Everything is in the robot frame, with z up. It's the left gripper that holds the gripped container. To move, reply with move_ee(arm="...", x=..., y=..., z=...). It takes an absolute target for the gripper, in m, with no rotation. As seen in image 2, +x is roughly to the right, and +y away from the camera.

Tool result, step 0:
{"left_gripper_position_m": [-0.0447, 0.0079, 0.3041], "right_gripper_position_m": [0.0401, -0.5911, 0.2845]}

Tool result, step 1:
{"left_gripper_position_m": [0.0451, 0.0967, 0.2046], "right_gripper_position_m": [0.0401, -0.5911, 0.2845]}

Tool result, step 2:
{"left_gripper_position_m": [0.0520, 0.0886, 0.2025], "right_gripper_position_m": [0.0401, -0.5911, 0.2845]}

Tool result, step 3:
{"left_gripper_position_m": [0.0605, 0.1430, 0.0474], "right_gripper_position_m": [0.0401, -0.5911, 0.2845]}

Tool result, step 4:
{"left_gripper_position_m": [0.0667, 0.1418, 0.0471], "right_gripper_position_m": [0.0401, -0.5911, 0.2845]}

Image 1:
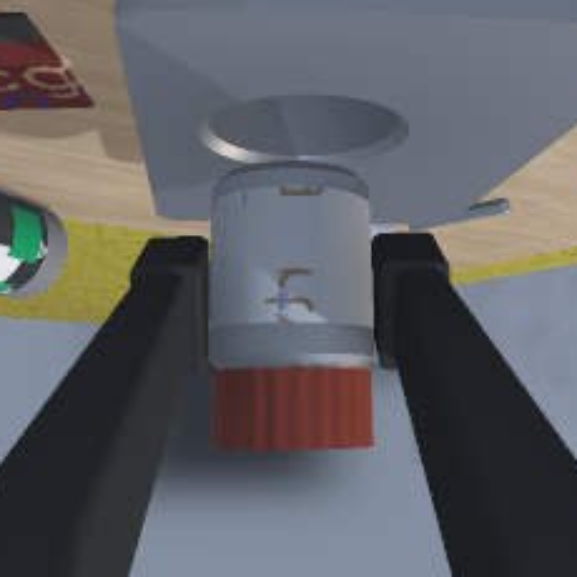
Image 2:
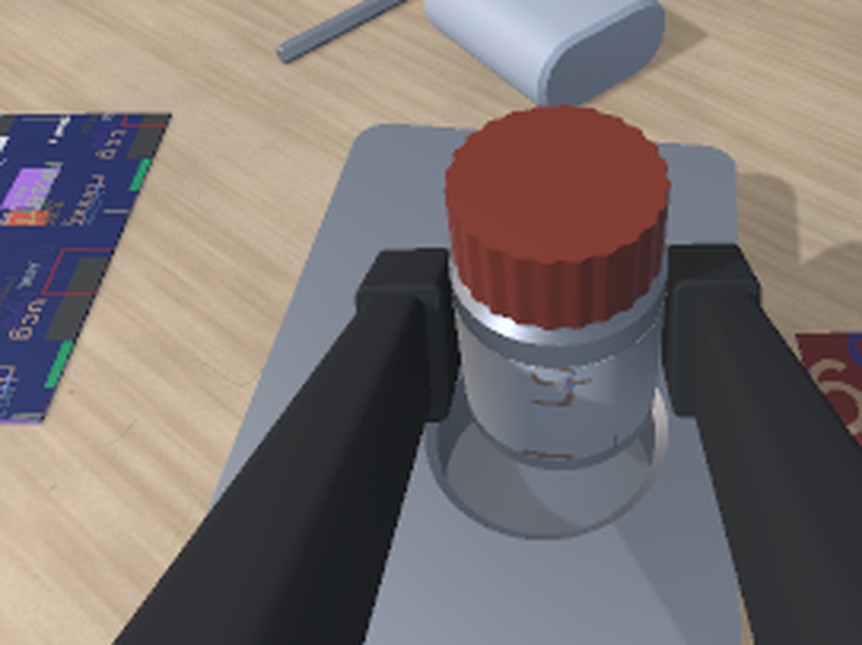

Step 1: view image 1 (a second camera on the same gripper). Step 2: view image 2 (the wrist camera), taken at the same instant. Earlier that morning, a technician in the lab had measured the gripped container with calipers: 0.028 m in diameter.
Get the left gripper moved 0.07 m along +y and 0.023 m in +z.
move_ee(arm="left", x=0.0667, y=0.2118, z=0.0701)
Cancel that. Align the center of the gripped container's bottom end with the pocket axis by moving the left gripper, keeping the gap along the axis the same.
move_ee(arm="left", x=0.0642, y=0.1416, z=0.0471)
